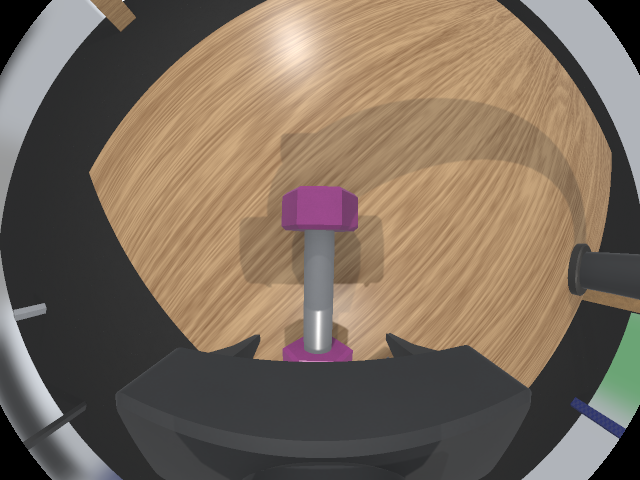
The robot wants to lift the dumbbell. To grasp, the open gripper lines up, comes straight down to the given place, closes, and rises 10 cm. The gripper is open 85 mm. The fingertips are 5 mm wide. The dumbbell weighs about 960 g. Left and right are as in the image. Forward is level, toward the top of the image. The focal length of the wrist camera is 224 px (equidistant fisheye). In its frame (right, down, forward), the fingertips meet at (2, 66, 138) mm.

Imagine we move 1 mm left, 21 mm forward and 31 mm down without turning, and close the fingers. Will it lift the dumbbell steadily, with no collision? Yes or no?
No
